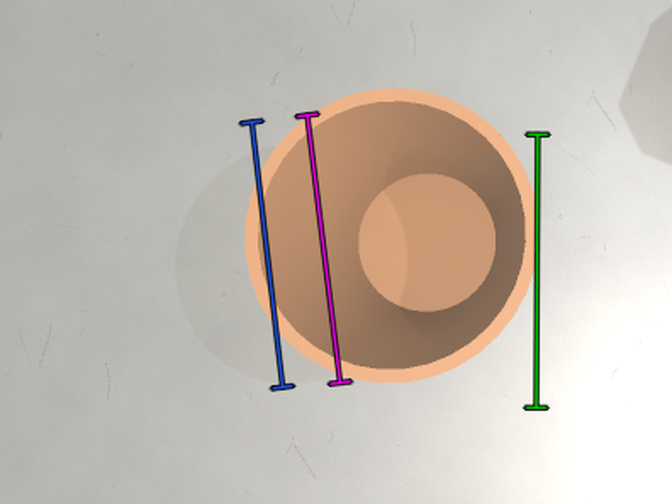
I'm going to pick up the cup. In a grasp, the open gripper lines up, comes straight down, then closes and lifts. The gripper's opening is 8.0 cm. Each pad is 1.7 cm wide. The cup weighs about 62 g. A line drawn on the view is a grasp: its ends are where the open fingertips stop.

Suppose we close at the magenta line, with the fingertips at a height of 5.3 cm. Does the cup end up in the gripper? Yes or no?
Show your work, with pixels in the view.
Open fingertips: (307, 115) and (340, 382)
Way in: clear.
The fingers overlap it by 3.2 cm from their tips.
Width at the pads: 6.8 cm
Once gripped, the pads press on it about 20° from head-on.
Weight: about 62 g
Center of mass: (413, 238), 2.6 cm horizontally from the middle of where it's gripped
The pads can hold that.
Answer: Yes
